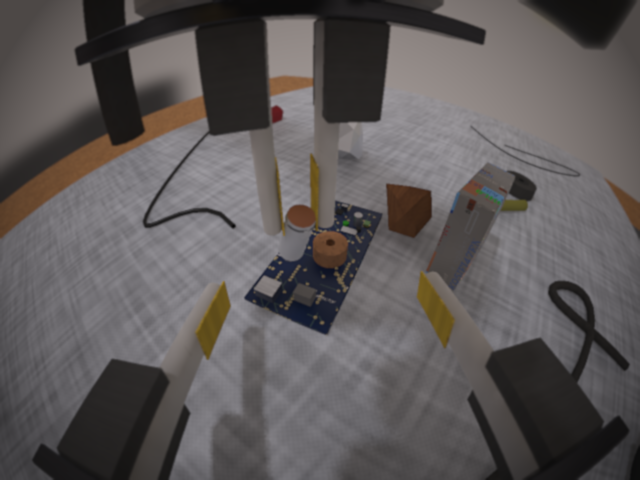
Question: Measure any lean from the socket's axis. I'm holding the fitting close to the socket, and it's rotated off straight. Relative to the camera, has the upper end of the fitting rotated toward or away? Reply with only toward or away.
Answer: toward
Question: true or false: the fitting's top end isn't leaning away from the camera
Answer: true
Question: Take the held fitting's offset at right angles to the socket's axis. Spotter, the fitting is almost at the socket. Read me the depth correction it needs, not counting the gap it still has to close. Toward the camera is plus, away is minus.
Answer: -12 mm
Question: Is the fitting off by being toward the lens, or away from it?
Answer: Toward the lens, 12 mm.
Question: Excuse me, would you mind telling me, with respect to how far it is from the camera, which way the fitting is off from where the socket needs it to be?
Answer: Too near the camera
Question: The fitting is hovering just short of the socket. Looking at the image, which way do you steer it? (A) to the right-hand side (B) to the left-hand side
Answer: A
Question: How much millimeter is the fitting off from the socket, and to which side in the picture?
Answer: 22 mm to the left
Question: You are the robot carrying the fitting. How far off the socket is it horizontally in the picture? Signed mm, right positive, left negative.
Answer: -22 mm
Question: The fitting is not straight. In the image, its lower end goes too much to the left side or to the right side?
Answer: left
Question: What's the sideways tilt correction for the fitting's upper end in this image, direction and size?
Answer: Left, 13°
